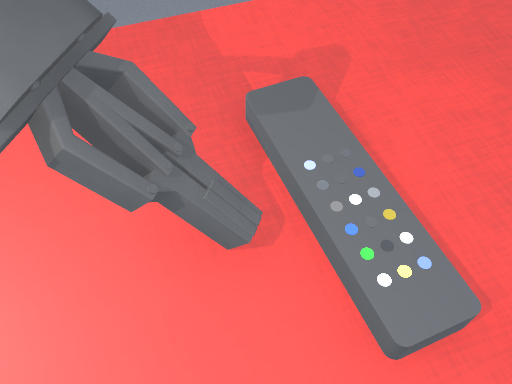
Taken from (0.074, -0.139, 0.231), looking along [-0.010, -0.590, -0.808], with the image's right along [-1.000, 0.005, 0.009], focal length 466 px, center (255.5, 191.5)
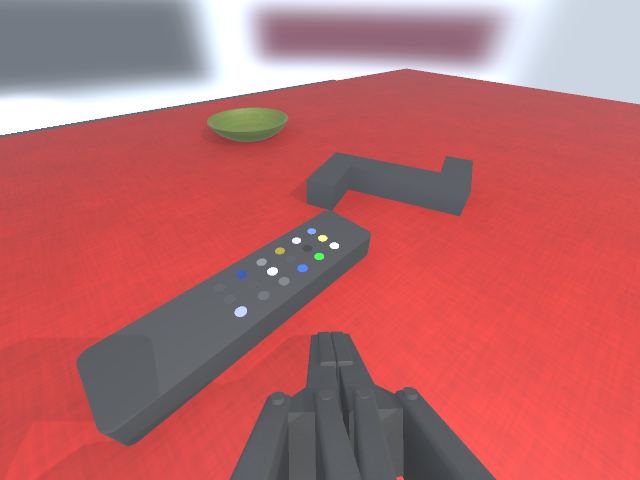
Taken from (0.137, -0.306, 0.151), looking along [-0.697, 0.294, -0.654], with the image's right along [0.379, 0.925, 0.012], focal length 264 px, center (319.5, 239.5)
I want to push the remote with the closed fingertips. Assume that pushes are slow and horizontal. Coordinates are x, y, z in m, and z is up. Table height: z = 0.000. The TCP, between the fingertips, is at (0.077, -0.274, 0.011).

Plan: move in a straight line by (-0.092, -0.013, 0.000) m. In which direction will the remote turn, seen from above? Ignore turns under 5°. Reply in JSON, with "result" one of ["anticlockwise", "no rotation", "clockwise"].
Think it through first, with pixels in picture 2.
The push goes from (330, 353) to (266, 250).
In picture 2, it goes mostly up.
The center of mass is at (259, 291).
The push's line passes right of the center of mass.
Pushing up, right of the center of mass, turns it counterclockwise.
Answer: {"result": "anticlockwise"}

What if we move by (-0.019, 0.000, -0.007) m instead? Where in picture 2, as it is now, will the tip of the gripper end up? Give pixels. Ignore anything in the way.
(317, 330)

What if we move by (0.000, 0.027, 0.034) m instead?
(384, 299)

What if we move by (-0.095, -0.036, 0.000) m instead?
(234, 256)
